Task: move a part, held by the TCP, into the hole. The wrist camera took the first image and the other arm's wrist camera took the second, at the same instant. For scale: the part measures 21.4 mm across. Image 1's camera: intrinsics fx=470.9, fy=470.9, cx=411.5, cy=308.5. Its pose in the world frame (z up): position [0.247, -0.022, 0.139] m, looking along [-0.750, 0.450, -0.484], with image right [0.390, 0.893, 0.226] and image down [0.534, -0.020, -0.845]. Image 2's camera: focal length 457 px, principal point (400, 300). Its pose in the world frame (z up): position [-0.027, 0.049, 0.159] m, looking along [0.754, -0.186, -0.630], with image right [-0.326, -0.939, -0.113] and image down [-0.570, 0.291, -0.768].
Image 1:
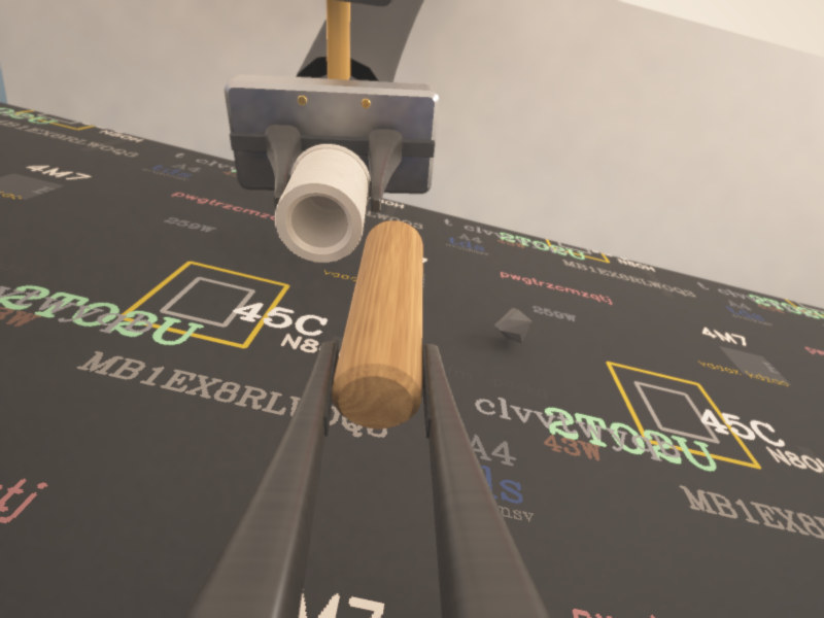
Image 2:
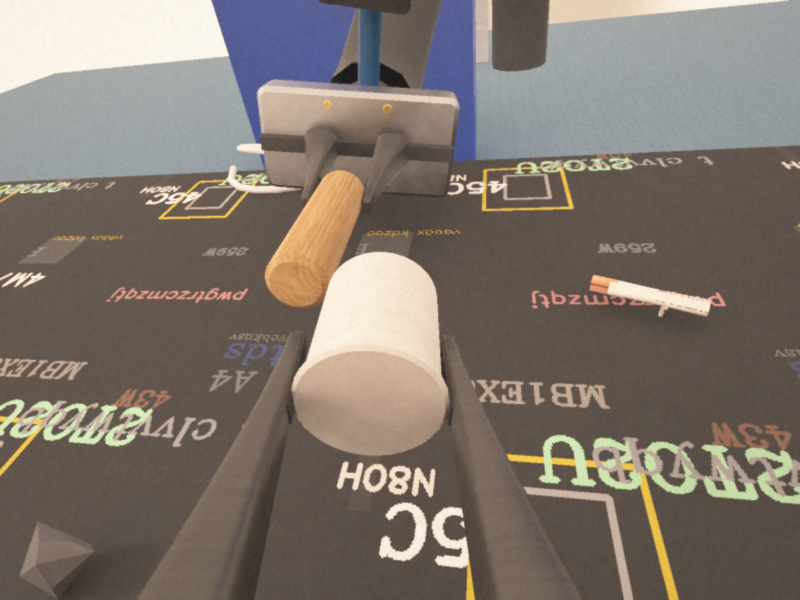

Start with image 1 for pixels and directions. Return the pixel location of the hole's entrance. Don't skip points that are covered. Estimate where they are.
(319, 224)
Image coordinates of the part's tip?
(394, 244)
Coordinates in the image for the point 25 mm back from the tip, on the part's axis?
(390, 279)
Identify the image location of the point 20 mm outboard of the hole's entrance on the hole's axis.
(311, 249)
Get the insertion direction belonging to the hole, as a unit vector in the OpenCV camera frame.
[-0.03, -0.57, 0.82]
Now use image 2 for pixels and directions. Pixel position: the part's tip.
(295, 284)
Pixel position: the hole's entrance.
(382, 299)
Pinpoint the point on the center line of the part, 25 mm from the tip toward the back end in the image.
(313, 248)
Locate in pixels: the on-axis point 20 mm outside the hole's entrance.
(385, 266)
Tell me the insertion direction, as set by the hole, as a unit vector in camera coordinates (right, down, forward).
[-0.03, 0.57, -0.82]
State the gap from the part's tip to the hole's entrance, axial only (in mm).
9
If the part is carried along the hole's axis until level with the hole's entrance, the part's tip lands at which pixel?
(288, 300)
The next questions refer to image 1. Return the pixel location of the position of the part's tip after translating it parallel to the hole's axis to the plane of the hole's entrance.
(394, 234)
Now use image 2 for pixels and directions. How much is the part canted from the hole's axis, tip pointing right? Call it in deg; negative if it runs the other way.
-3.1
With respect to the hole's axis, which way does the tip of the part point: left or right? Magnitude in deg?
3.1 degrees left
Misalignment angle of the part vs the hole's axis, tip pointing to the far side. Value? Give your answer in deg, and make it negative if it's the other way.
1.1
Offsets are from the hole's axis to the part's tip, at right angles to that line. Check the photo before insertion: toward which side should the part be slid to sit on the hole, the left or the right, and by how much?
The right, 28 mm
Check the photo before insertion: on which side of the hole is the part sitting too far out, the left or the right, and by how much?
The left, 28 mm
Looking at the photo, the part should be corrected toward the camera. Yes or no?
Yes
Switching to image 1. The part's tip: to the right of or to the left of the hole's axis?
right
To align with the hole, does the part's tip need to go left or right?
left
